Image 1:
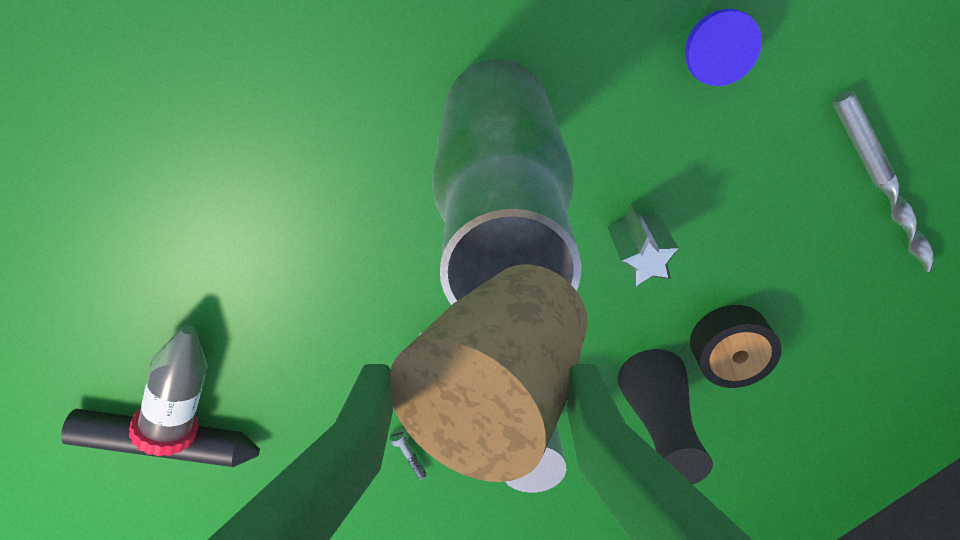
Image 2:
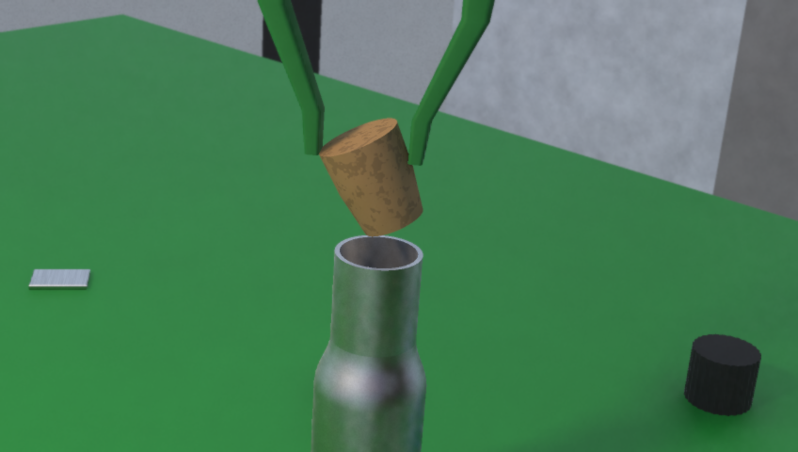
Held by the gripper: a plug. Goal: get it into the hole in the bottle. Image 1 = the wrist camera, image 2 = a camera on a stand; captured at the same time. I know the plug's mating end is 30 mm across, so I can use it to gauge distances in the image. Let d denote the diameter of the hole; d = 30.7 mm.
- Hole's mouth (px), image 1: (510, 273)
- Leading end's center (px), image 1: (535, 312)
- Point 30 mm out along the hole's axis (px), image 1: (516, 348)
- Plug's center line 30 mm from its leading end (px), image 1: (477, 394)
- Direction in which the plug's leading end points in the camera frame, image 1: [0.44, -0.46, 0.77]
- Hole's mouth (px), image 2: (378, 252)
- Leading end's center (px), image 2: (393, 220)
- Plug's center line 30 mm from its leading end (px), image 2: (363, 151)
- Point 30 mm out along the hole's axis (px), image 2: (383, 179)
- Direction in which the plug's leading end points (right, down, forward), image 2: [0.37, 0.87, 0.32]
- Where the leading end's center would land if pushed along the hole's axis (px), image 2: (391, 255)
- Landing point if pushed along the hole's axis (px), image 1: (531, 279)
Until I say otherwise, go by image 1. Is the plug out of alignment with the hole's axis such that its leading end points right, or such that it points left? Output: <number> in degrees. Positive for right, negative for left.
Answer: +25.7
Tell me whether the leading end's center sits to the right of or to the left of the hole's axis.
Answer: Right
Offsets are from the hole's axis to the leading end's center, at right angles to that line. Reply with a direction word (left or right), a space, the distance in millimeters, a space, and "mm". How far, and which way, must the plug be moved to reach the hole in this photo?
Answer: left 5 mm
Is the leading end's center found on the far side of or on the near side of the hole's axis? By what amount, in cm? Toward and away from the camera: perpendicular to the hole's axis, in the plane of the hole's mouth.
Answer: Far side, 0.2 cm
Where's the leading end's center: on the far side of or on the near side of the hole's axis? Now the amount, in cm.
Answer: Far side, 0.2 cm
